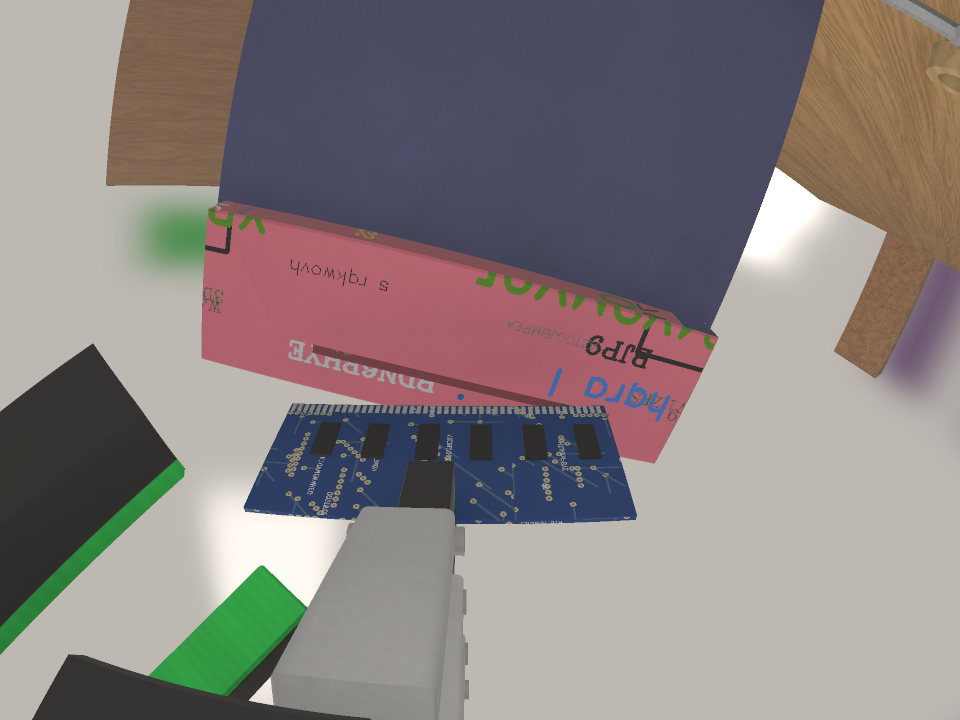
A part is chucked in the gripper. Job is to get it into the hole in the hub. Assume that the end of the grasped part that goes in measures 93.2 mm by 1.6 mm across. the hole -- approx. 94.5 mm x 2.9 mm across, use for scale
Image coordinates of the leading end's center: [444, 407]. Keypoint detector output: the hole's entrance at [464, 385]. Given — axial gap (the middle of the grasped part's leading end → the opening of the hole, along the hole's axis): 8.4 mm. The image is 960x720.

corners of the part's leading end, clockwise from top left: [299, 403], [596, 405], [595, 409], [300, 407]
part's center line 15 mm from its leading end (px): [441, 441]
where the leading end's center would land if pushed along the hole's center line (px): [446, 392]
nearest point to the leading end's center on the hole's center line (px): [463, 399]

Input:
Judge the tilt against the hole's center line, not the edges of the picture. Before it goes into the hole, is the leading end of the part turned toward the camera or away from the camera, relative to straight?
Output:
toward

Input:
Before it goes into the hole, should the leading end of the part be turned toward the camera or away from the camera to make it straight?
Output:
away

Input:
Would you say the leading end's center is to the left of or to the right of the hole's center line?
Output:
left

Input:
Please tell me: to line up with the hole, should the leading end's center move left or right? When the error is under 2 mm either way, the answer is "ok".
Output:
right

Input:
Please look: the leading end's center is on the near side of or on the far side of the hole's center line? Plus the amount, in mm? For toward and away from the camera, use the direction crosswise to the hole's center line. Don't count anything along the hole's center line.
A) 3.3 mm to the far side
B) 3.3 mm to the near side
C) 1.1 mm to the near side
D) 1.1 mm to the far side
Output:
A

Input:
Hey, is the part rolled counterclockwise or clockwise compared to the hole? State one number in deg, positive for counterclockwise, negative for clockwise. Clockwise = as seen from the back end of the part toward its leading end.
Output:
15
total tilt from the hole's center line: 4°
